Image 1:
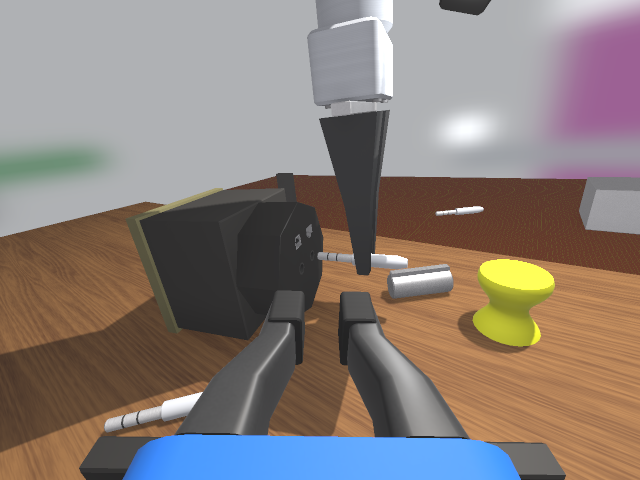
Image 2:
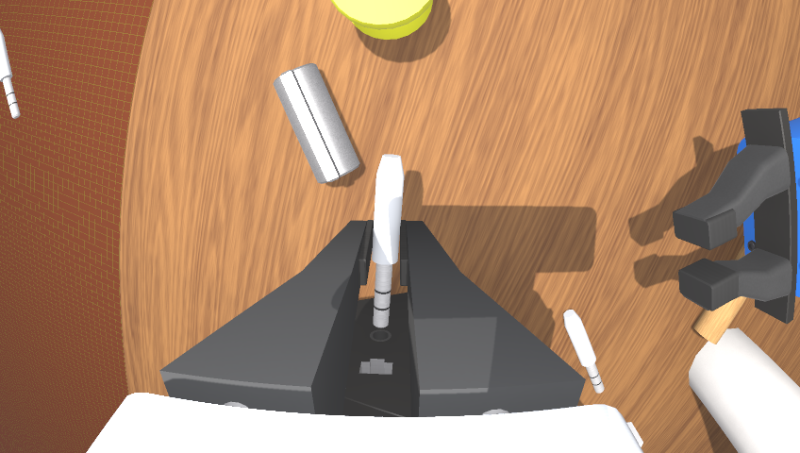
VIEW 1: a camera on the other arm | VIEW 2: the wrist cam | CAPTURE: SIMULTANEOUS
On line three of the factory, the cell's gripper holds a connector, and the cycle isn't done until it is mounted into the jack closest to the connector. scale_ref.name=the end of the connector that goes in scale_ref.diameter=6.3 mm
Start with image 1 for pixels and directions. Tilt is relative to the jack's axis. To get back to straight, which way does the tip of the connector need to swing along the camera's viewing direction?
Toward the camera
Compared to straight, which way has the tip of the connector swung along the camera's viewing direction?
Away from the camera
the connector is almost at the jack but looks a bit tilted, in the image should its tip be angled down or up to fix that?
its tip should be angled down.
